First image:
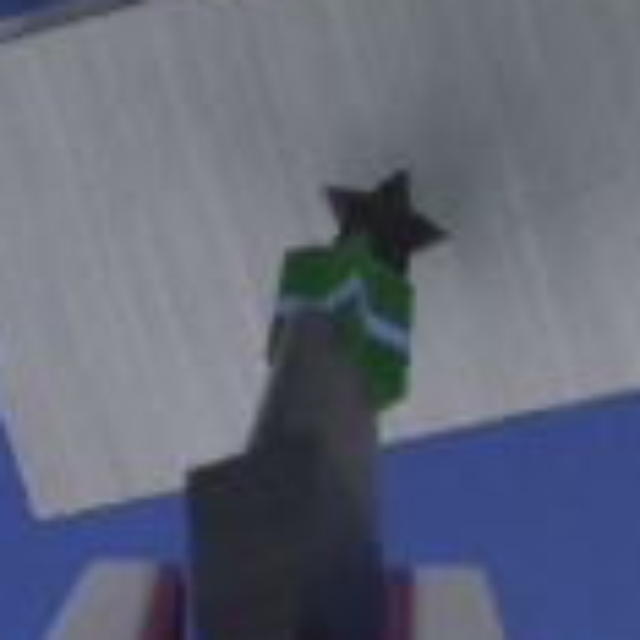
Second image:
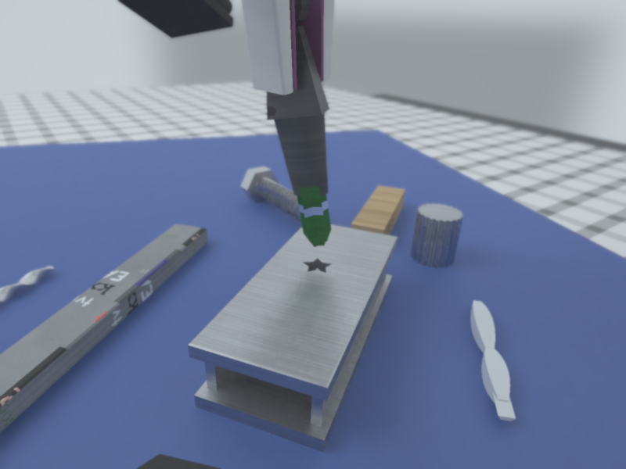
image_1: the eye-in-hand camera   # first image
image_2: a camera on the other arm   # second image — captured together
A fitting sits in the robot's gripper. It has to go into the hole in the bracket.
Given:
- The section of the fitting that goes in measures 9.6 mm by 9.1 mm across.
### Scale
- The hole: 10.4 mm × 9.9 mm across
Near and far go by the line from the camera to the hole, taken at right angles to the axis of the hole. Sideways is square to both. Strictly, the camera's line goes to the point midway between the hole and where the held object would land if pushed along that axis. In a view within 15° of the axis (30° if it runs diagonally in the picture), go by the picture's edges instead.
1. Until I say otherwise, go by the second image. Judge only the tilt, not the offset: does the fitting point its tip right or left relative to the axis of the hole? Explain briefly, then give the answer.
Tip at (319, 243)
30 mm back along its center line: (305, 157)
If it were straight, that would be at (322, 156)
The difference has a component of 17.5 px left
At about 3.26 px/mm, that's 17.5 / 3.26 = 5.4 mm
Its tail end leans asin(5.4 / 30) = 10° that way, so its tip points right
Answer: right
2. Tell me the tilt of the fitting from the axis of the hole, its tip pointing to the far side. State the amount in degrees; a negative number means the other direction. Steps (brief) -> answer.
If it were straight, the fitting would be seen about 62° from end-on
It's seen about 64° from end-on
Its tail end leans 64 - 62 = 2° to the far side, so its tip points to the near side
Answer: -2
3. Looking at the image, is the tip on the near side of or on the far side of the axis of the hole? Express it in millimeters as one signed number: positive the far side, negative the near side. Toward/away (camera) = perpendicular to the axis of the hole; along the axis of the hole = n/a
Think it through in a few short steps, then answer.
The second image: tip at (319, 243), hole at (317, 265)
The first image: tip at (347, 265), hole at (379, 231)
Let g be the gap along the axis, d the offset away from the second image's camera, and s the offset to the right in the second image
s ≈ 0.3 mm
In the second image it looks 7.3 mm out along the axis: 0.86 g + 0.51 d = 7.3
In the first image it looks 3.2 mm out along the axis: 0.28 g + 0.84 d - 0.45 s = 3.2
Solving: g = 7.6 mm, d = 1.4 mm
Answer: 1.4
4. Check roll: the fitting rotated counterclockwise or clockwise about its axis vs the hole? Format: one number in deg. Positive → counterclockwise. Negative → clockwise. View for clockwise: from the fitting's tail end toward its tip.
4
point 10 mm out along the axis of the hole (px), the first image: (360, 266)
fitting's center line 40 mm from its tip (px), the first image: (310, 546)
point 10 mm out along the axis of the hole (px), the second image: (318, 239)
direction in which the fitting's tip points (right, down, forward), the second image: [0.15, 0.89, 0.43]
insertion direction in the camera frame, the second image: [-0.03, 0.89, 0.45]
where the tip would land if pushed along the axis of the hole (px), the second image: (318, 263)
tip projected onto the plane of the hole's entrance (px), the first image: (362, 238)
